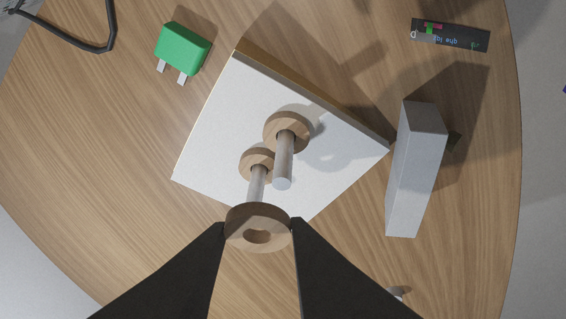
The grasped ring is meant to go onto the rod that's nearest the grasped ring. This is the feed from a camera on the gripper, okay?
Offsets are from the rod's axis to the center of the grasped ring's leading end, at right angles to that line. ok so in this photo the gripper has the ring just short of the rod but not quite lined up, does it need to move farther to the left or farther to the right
farther to the right

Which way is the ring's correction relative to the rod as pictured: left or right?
Right

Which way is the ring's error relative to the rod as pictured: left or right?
Left

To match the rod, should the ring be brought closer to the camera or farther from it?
Farther

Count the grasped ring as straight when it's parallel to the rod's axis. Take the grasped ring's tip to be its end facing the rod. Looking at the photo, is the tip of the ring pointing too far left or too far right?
It's pointing too far left.

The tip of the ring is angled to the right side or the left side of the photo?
It is angled to the left side.

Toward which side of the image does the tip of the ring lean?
Left
